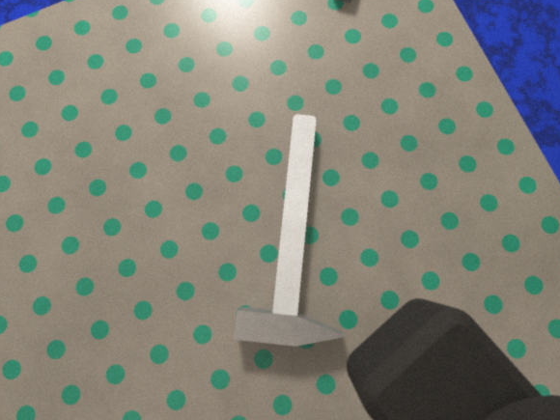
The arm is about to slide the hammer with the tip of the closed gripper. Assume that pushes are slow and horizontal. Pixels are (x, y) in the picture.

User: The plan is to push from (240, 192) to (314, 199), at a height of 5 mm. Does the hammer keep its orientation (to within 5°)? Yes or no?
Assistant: No
